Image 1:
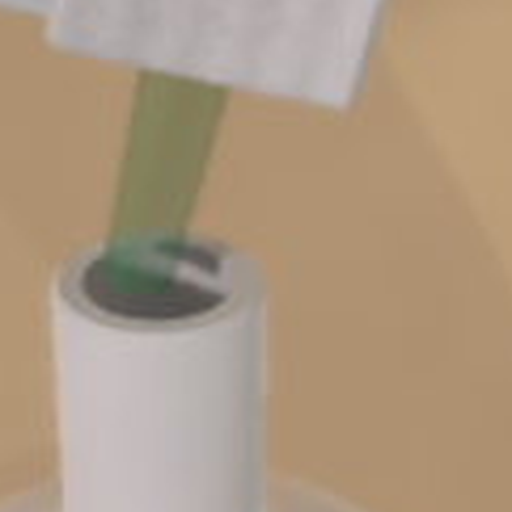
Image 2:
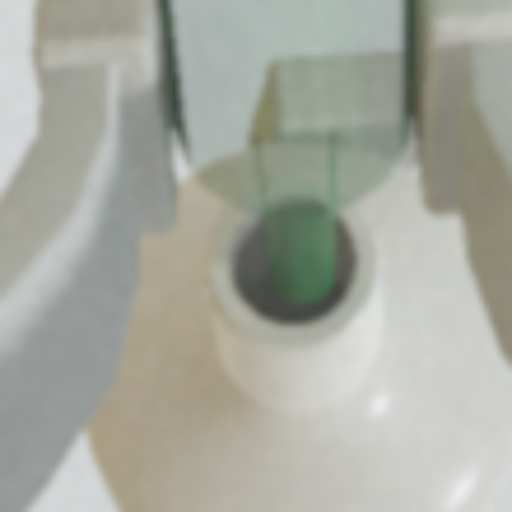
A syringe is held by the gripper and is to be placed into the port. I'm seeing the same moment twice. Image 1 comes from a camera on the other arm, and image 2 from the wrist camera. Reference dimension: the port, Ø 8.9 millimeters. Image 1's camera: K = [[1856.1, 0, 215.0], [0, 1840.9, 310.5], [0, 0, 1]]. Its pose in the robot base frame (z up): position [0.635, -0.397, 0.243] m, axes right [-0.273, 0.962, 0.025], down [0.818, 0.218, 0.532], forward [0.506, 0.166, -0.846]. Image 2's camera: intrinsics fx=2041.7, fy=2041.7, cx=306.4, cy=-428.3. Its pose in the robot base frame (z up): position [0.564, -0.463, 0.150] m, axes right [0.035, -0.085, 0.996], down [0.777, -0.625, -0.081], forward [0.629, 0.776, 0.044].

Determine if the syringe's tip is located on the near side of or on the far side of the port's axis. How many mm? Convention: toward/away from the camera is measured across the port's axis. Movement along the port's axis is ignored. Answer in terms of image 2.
near side, 1.2 mm
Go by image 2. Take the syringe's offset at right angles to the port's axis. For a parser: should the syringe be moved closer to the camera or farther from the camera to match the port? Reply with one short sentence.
It should be moved farther from the camera.
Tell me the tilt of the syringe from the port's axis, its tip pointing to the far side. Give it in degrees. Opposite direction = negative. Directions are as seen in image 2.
-13
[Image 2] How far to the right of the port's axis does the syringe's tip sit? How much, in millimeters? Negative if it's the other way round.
0.6
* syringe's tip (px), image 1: x=136, y=276
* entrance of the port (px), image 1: x=158, y=279
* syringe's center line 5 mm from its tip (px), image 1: x=155, y=201
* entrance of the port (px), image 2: x=293, y=260
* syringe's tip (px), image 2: x=302, y=275
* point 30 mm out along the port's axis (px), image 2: x=280, y=102
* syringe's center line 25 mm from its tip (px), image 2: x=290, y=59
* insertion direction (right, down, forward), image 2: [0.02, 0.57, 0.82]
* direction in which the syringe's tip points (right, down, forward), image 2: [0.03, 0.75, 0.67]
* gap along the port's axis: 0.6 mm
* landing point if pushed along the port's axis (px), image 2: x=303, y=277
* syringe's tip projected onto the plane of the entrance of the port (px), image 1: x=137, y=285
